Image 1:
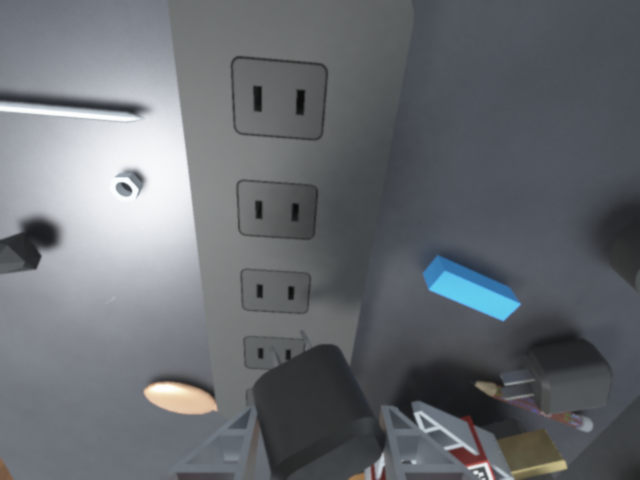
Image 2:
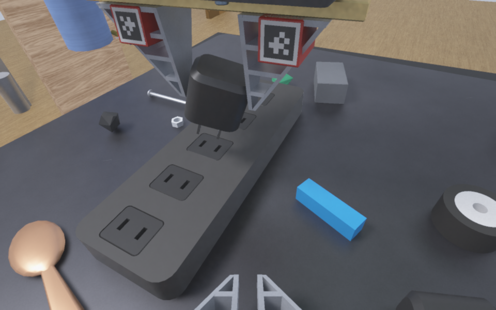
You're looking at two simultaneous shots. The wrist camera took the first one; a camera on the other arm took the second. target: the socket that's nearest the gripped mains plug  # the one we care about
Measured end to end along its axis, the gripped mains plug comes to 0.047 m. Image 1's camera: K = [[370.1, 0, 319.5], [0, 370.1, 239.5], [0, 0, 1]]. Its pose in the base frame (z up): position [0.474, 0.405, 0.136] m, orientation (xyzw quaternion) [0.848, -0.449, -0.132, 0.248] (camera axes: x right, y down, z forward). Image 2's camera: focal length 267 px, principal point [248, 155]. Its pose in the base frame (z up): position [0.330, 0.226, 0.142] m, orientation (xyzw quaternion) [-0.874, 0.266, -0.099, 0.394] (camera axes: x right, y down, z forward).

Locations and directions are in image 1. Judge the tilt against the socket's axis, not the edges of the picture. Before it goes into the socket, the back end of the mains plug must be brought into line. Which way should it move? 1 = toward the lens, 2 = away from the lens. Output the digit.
2

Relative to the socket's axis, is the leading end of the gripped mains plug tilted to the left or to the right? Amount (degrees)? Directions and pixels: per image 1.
20° left

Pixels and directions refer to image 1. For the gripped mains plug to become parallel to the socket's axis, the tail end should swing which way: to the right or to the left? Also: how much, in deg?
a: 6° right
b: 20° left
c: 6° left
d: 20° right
b

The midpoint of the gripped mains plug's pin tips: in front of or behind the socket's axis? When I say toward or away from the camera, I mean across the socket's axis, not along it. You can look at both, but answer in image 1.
Behind

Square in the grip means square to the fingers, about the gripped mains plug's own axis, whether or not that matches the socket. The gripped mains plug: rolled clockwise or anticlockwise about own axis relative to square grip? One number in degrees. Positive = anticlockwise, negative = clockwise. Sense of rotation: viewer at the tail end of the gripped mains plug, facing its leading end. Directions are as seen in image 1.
+19

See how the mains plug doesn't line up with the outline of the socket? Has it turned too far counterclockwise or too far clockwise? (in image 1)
counterclockwise

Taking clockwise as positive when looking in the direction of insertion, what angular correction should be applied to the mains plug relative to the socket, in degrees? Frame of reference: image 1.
24°

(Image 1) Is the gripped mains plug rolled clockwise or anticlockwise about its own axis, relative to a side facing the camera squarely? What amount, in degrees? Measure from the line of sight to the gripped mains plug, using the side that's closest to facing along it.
8° anticlockwise

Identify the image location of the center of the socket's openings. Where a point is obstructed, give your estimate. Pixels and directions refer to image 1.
[275, 292]

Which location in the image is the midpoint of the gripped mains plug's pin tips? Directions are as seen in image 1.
[288, 342]

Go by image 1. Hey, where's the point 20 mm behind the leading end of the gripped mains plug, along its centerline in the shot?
[305, 386]

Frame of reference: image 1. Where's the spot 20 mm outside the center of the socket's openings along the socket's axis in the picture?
[269, 328]

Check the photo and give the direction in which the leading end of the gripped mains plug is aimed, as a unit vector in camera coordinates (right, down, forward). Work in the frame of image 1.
[-0.34, -0.51, 0.79]

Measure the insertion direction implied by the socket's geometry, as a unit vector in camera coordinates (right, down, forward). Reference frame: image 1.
[0.00, -0.54, 0.84]

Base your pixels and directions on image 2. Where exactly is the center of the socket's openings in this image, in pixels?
[210, 146]

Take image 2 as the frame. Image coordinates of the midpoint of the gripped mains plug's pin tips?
[208, 133]

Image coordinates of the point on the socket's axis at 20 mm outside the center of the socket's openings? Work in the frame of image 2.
[206, 122]

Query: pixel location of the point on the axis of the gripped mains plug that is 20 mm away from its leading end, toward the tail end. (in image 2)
[214, 110]

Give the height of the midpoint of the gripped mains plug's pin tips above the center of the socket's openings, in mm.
18.9

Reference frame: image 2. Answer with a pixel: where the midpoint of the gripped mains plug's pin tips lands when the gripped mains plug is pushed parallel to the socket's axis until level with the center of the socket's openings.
[212, 155]

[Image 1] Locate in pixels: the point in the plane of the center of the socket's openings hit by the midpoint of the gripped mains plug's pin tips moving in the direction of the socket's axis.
[292, 307]
